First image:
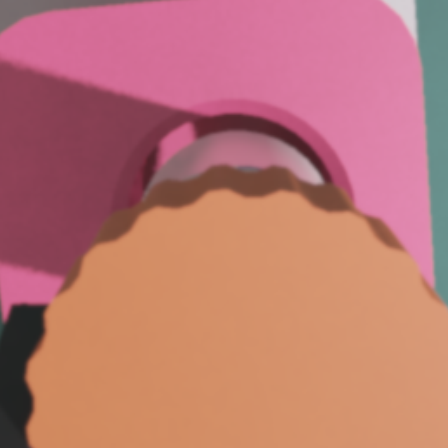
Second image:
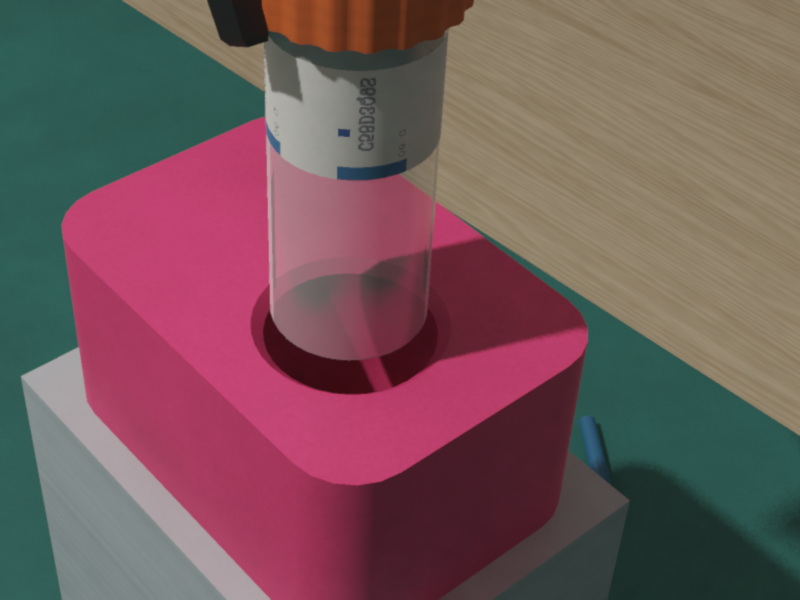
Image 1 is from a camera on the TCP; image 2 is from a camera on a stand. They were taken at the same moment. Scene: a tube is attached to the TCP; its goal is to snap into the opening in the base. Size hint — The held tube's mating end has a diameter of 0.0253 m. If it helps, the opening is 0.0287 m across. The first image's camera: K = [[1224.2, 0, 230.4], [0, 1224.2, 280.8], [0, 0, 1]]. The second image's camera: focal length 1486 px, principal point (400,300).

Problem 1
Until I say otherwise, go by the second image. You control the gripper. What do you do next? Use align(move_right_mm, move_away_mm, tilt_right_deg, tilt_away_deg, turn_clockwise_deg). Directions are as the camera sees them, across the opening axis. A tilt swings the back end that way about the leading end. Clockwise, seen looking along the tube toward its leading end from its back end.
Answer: align(0.4, 0.1, 0, 0, 0)

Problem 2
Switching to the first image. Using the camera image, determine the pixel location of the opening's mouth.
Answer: (233,222)

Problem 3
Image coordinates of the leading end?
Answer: (236,227)

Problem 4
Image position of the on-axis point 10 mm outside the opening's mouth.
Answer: (234,236)

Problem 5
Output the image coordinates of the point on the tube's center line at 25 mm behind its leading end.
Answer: (239,267)

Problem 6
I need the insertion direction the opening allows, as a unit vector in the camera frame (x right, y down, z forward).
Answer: [0.00, -0.22, 0.98]

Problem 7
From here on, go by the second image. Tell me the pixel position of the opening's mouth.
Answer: (350,322)

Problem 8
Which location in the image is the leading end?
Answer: (348,309)

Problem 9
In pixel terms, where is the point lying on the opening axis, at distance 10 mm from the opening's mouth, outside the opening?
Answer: (352,276)

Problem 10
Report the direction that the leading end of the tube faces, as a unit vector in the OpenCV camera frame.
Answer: [-0.04, 0.73, 0.68]

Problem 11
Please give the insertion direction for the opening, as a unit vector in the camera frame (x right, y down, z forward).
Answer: [-0.04, 0.74, 0.68]

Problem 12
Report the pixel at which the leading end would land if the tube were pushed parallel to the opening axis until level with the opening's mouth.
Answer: (348,323)

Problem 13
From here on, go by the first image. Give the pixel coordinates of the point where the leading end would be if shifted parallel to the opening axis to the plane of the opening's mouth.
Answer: (236,223)
